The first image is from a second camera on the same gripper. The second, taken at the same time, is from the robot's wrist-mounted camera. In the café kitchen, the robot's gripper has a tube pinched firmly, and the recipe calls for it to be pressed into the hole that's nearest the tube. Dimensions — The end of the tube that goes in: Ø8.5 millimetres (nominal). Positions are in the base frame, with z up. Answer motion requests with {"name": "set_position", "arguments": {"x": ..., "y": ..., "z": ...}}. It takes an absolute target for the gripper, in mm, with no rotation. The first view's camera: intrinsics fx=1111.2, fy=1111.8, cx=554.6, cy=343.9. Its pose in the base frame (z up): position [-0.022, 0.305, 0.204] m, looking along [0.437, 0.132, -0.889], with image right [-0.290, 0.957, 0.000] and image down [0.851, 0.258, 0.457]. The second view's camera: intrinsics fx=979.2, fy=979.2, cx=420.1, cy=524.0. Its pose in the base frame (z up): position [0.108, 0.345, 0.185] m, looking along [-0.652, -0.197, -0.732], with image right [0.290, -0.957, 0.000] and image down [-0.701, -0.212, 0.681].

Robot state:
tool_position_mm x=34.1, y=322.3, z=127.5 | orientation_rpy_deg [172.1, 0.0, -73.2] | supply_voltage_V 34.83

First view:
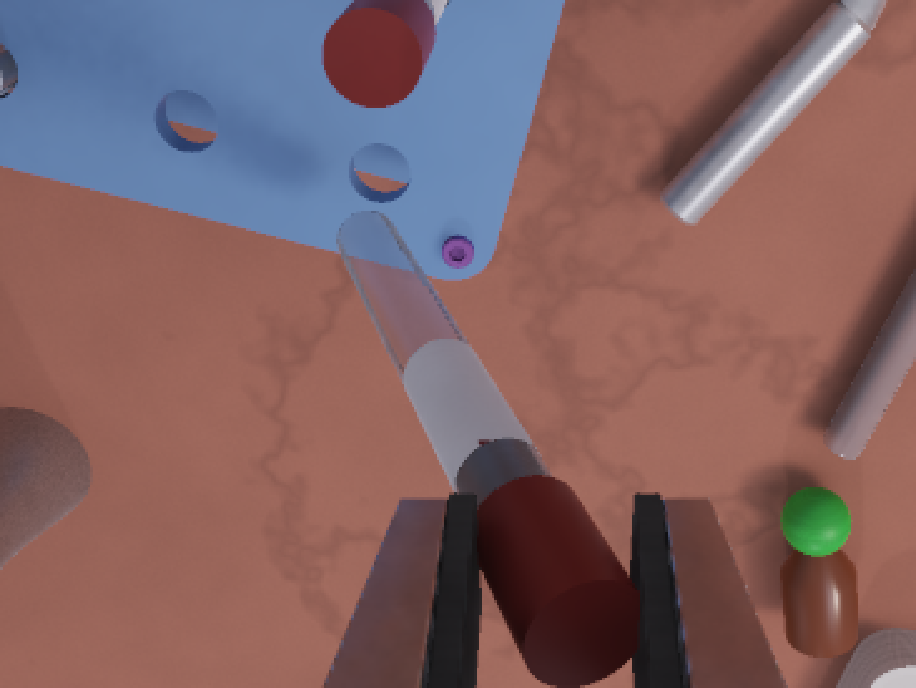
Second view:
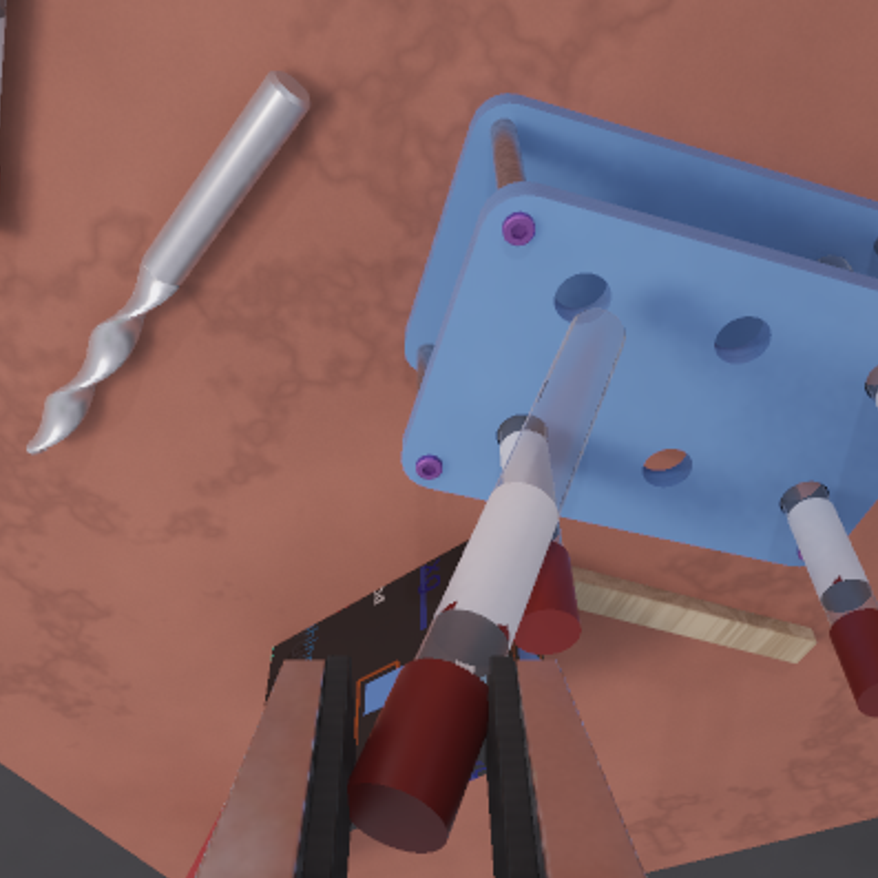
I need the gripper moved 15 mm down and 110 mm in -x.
{"name": "set_position", "arguments": {"x": -75.9, "y": 322.3, "z": 112.5}}
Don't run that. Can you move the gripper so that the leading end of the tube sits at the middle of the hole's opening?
{"name": "set_position", "arguments": {"x": 30.4, "y": 321.1, "z": 111.4}}
